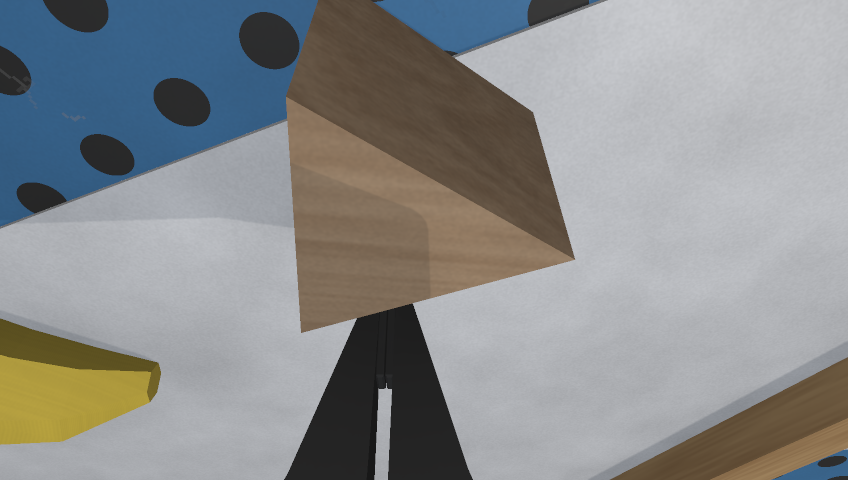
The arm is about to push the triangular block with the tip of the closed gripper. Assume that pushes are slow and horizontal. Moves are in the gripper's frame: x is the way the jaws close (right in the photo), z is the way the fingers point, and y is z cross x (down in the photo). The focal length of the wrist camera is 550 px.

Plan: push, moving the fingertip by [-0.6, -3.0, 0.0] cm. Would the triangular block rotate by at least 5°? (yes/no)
yes
